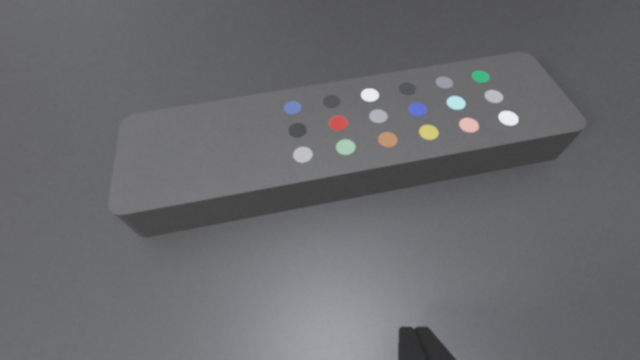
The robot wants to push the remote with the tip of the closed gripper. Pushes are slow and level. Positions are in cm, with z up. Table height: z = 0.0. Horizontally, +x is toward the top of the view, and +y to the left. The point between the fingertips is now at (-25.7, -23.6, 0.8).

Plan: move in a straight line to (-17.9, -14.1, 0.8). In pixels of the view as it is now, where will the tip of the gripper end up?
(159, 140)

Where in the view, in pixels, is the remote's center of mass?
(347, 137)

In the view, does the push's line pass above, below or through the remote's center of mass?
Below it

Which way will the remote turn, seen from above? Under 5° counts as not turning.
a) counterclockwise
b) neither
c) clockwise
c
